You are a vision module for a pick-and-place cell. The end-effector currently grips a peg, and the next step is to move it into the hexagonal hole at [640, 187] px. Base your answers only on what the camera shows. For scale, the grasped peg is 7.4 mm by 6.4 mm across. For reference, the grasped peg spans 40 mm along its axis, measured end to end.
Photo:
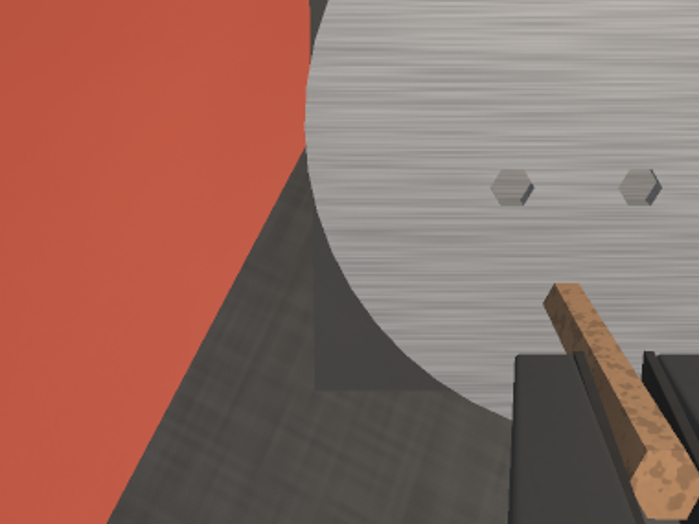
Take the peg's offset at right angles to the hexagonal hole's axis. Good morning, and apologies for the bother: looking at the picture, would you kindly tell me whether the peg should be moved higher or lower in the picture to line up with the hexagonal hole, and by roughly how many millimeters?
Higher, by 12.3 mm

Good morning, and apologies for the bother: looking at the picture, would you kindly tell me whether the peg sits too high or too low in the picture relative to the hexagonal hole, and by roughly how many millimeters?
Too low, by 12.3 mm

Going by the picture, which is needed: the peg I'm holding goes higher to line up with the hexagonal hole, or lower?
higher

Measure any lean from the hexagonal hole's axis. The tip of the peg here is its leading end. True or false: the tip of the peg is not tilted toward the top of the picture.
True

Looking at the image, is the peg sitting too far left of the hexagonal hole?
Yes

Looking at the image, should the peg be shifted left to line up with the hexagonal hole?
No
